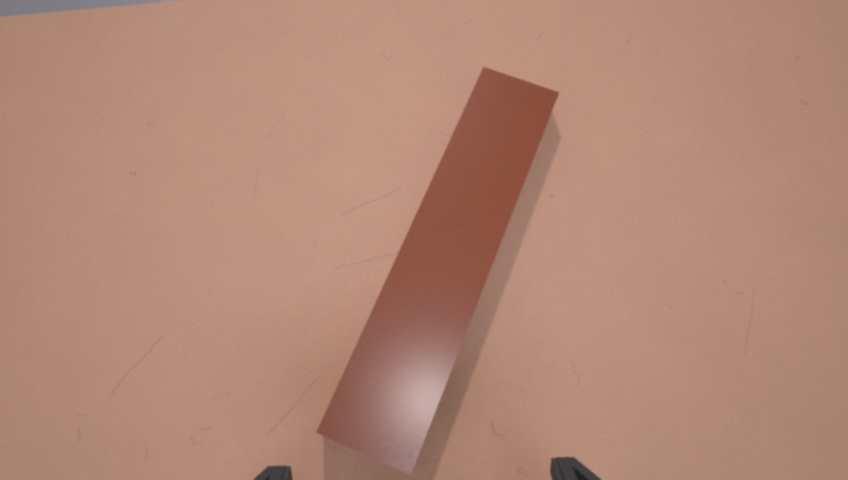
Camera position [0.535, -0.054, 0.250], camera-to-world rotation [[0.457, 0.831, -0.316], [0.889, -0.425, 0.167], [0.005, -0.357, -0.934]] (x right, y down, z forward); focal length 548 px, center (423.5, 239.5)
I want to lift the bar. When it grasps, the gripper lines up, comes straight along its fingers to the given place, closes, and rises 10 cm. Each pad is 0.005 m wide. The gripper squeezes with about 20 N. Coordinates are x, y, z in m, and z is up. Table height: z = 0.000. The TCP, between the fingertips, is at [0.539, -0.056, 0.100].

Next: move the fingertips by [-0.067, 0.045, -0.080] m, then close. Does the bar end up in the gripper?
No

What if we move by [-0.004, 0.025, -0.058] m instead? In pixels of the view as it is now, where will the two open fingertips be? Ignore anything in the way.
[387, 422] and [568, 416]
